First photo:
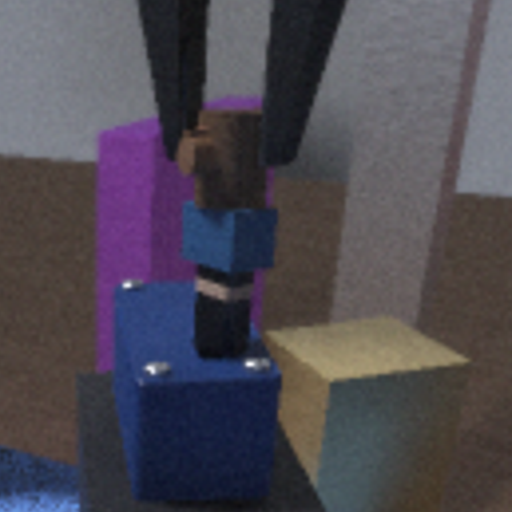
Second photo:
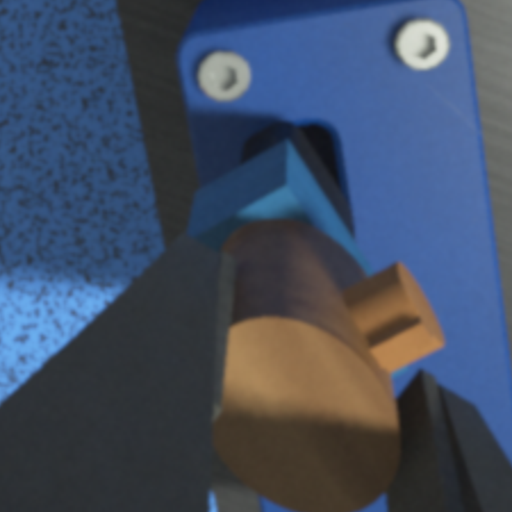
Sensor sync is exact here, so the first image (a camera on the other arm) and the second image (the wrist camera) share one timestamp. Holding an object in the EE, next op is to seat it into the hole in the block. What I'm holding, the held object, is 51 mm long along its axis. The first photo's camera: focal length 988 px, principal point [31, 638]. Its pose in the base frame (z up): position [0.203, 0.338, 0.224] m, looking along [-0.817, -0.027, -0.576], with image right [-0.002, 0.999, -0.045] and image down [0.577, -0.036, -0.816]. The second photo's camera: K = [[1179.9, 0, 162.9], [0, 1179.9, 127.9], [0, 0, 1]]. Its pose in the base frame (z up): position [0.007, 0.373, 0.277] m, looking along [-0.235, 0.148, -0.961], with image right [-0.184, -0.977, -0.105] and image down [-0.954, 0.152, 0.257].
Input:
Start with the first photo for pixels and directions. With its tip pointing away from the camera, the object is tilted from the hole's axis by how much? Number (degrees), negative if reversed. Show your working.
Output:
If it were straight, the object would be seen about 71° from end-on
It's seen about 75° from end-on
Its back end leans 75 - 71 = 4° farther from the camera, so its tip points closer to the camera
Answer: -4

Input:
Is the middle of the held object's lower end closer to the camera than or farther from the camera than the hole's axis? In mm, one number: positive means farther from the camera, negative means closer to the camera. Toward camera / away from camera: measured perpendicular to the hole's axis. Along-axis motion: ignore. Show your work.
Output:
The first photo: tip at [220, 347], hole at [214, 347]
The second photo: tip at [297, 180], hole at [308, 190]
Let g be the gap along the axis, d the offset away from the first photo's camera, and s the offset to the right in the first photo
s ≈ 1.3 mm
In the first photo it looks 0.1 mm out along the axis: 0.95 g + 0.32 d = 0.1
In the second photo it looks -1.3 mm out along the axis: 0.31 g + 0.95 d - 0.05 s = -1.3
Solving: g = 0.6 mm, d = -1.5 mm
Answer: -1.5

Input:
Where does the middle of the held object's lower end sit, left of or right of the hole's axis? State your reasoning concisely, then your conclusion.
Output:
Tip at [220, 347], hole at [214, 347]
Gap along the axis ≈ 0.6 mm
Pushed straight in, it lands at [219, 349]
Its miss has a component of 5.5 px right
Scale that way ≈ 4.15 px/mm
Offset = 5.5 / 4.15 = 1.3 mm
Answer: Right

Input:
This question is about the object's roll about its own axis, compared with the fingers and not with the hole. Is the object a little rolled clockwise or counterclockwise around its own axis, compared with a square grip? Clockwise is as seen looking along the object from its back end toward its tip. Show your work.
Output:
Across its tip, its midline runs from [206, 349] to [233, 345]
Square in the fingers, that would run from [211, 350] to [228, 344]
So it's rolled about 26° clockwise
Answer: Clockwise

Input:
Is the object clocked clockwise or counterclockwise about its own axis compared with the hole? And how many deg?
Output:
22 degrees counterclockwise

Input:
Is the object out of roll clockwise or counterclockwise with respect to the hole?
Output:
Counterclockwise

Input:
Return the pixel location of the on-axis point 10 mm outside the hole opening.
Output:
[217, 306]

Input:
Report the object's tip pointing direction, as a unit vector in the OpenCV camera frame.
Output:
[0.03, 0.86, 0.52]

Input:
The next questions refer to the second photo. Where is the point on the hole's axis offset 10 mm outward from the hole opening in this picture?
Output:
[309, 218]

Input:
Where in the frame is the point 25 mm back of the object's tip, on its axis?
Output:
[297, 272]

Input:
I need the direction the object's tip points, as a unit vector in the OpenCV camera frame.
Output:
[0.10, -0.33, 0.94]

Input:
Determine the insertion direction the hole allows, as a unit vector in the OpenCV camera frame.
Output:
[0.11, -0.26, 0.96]

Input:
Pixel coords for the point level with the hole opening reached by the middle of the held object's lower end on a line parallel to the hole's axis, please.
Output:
[297, 179]
